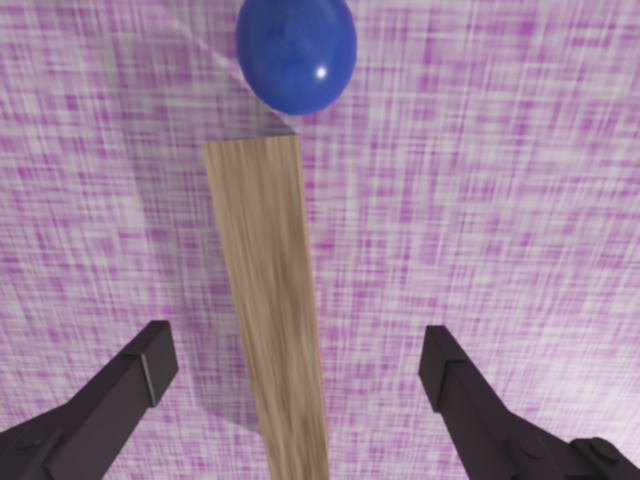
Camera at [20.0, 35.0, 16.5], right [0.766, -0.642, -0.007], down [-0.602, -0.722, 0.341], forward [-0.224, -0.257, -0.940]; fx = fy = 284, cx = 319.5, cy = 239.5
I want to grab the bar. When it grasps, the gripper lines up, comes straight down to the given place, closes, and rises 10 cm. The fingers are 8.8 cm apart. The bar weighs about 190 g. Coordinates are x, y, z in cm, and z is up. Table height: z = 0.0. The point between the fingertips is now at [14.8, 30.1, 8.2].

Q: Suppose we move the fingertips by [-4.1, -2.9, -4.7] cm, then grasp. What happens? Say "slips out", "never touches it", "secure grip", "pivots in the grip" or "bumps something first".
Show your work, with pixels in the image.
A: Open fingertips: [207, 357] and [361, 360]
Their height above the table: 3.5 cm
Way in: clear.
Between the pads: nothing. They close 0.4 cm short of it.
Answer: never touches it
